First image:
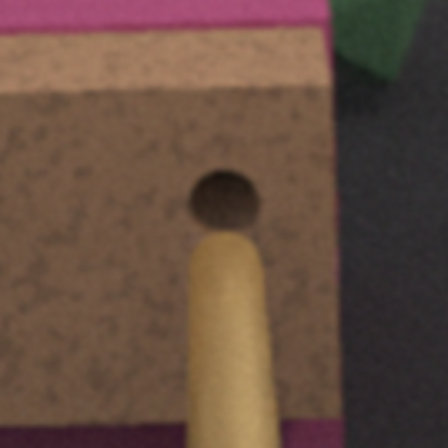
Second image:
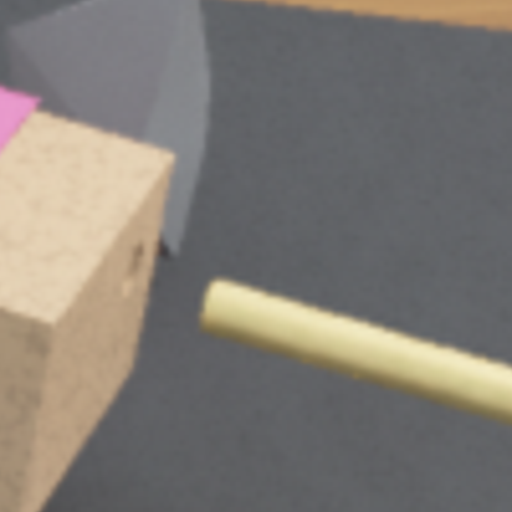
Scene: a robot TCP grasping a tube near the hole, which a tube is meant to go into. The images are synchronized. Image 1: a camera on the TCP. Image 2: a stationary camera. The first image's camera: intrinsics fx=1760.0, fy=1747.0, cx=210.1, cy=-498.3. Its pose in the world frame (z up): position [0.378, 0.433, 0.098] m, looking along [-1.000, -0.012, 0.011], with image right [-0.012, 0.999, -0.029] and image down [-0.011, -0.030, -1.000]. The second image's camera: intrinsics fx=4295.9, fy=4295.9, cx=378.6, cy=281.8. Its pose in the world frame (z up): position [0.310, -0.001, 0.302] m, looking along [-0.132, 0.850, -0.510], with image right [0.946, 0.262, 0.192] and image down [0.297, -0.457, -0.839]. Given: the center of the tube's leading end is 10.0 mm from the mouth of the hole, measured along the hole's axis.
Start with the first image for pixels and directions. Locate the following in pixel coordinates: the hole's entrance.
[224, 204]

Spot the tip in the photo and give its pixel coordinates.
[225, 268]

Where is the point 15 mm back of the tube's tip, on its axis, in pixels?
[229, 350]

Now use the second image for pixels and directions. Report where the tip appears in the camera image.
[209, 306]

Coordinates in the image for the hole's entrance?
[133, 269]

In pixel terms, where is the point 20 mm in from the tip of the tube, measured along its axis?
[367, 354]

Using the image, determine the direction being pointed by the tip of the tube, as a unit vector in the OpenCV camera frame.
[-0.95, -0.29, 0.11]

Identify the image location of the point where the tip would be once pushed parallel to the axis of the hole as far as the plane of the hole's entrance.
[130, 281]

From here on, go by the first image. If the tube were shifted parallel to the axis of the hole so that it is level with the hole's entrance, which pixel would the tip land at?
[225, 223]

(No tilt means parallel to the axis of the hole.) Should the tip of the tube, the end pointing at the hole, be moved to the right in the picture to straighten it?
Yes

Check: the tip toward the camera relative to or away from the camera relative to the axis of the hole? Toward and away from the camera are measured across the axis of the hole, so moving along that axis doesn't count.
away

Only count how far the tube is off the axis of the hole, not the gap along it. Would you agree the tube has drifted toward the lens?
No

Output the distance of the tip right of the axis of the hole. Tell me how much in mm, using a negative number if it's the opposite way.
+0.1
